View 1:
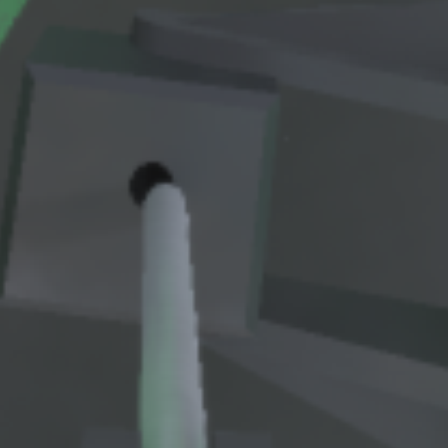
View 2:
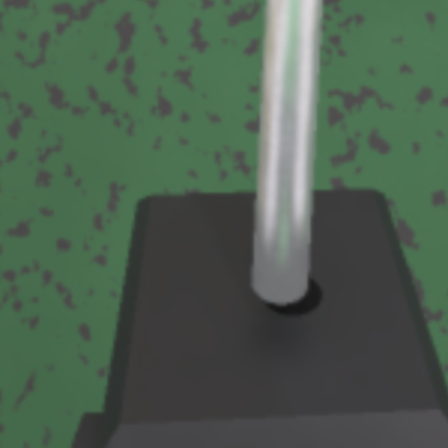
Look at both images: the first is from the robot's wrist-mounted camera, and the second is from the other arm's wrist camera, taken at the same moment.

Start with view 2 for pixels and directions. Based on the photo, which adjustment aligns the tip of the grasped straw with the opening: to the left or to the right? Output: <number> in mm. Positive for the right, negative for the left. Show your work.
Tip at x=279, y=283, opening at x=292, y=293
Gap along the axis ≈ 3.2 mm
Pushed straight in, it lands at x=279, y=309
Its miss has a component of 12.5 px to the left
Scale that way ≈ 8.53 px/mm
Offset = 12.5 / 8.53 = 1.5 mm
=> 1.5
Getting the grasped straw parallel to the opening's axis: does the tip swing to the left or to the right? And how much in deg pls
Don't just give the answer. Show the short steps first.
Tip at x=279, y=283
30 mm back along its center line: x=292, y=35
If it were straight, that would be at x=281, y=31
The difference has a component of 11.0 px to the right
At about 8.88 px/mm, that's 11.0 / 8.88 = 1.2 mm
Its rear end leans asin(1.2 / 30) = 2° that way, so its tip points to the left
=> Right, 2°
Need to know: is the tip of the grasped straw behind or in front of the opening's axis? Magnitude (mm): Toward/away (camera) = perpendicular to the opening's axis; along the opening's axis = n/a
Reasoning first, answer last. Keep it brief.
View 2: tip at x=279, y=283, opening at x=292, y=293
View 1: tip at x=164, y=206, opening at x=151, y=186
Let g be the gap along the axis, d the offset away from view 2's camera, and s the offset to the right in view 2
s ≈ -1.5 mm
In view 2 it looks 1.0 mm out along the axis: 0.8 g + 0.6 d = 1.0
In view 1 it looks 2.4 mm across the axis (right is positive): -1.0 d + 0.1 s = 2.4
Solving: g = 3.2 mm, d = -2.6 mm
=> In front, 2.6 mm
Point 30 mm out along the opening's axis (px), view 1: x=144, y=256
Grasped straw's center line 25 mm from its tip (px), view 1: x=166, y=259
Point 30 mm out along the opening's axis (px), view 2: x=293, y=49
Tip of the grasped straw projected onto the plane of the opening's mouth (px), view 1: x=165, y=199
